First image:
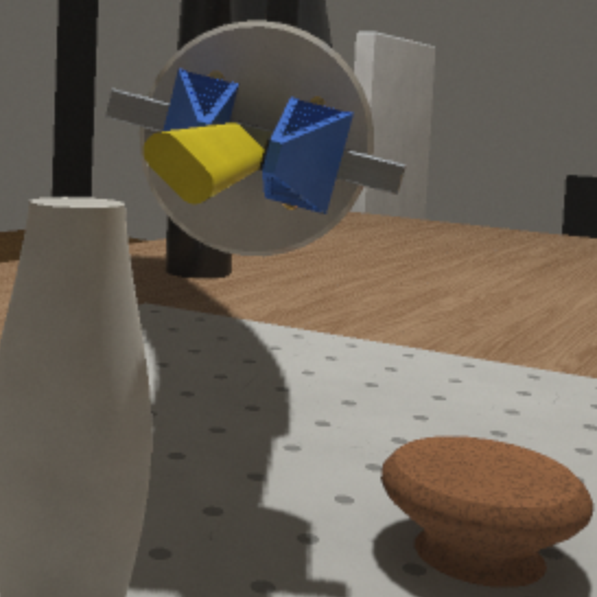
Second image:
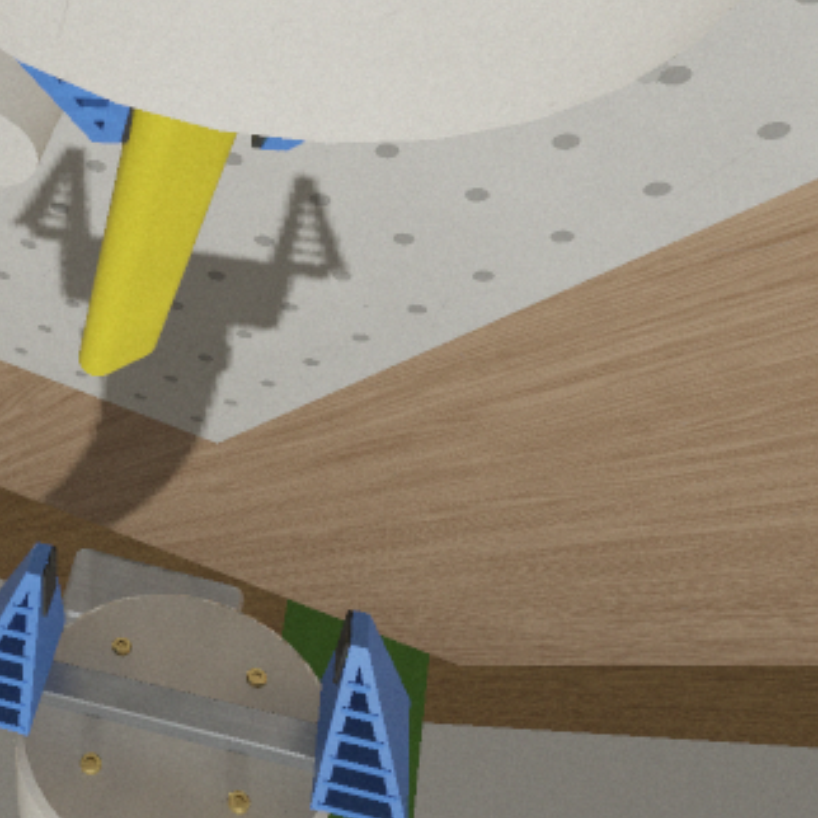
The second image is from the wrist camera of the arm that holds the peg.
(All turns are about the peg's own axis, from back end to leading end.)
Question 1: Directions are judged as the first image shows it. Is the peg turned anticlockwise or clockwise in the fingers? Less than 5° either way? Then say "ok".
Clockwise
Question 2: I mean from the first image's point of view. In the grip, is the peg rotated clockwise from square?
Yes
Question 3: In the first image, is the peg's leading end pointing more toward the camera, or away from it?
Toward
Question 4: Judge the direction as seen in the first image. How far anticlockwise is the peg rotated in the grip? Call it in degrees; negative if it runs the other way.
-30
